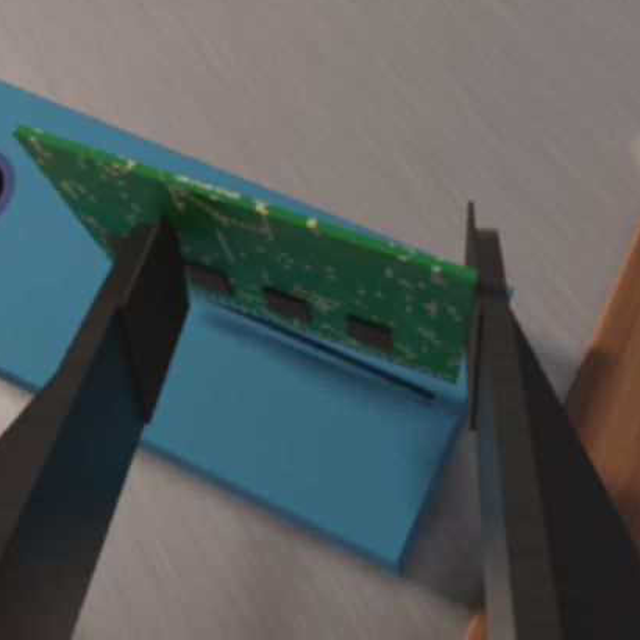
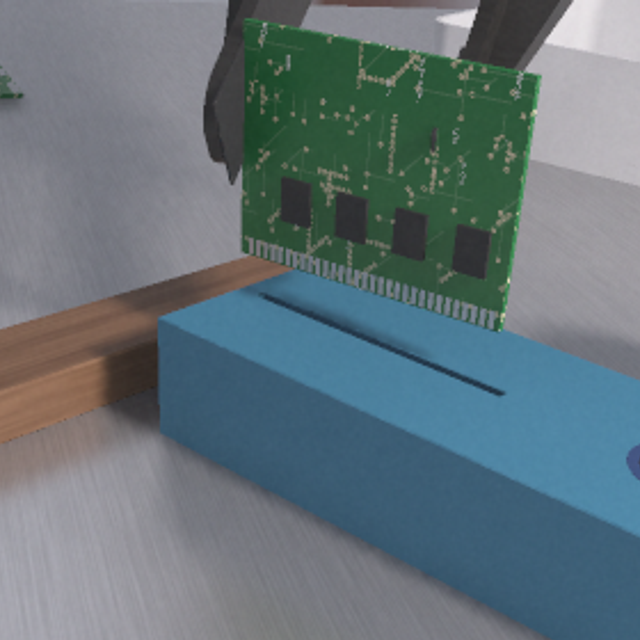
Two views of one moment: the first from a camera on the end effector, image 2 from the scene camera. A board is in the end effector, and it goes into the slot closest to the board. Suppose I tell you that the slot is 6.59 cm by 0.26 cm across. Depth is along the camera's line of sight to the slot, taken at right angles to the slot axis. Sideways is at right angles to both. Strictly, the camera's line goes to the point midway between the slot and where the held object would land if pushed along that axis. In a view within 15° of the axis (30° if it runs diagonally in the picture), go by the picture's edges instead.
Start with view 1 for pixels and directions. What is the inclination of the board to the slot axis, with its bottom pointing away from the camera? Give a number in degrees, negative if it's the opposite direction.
1
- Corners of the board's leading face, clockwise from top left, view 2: (245, 253), (249, 251), (497, 329), (493, 331)
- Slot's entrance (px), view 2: (373, 340)
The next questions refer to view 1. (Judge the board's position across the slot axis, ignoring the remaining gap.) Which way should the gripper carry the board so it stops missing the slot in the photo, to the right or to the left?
It should carry it to the left.
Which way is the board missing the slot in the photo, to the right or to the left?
It's missing it to the right.
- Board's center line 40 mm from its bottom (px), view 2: (379, 87)
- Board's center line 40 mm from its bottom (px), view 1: (244, 223)
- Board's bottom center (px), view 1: (281, 320)
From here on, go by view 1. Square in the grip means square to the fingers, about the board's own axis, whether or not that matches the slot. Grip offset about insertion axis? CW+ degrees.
+18°
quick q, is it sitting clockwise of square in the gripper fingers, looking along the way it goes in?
yes
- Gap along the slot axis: 10.1 mm
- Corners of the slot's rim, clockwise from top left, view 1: (128, 257), (434, 392), (428, 405), (121, 268)
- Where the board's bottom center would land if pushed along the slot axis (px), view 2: (360, 333)
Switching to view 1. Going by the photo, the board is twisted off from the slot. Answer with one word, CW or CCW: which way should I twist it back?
CW
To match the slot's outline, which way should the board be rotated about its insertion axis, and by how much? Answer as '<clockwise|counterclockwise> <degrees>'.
clockwise 5
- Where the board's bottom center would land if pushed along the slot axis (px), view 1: (289, 339)
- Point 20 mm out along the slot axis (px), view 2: (382, 249)
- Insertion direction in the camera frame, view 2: [-0.08, 0.82, 0.57]
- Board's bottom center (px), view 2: (364, 289)
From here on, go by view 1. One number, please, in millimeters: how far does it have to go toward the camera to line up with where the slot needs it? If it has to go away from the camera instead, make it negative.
-3.5 mm
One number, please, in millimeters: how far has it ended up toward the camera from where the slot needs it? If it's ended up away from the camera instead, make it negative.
+3.5 mm
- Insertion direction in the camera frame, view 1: [0.03, 0.47, 0.88]
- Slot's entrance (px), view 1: (271, 328)
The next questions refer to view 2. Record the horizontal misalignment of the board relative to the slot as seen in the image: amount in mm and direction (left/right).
3.0 mm left
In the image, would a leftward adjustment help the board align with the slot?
No
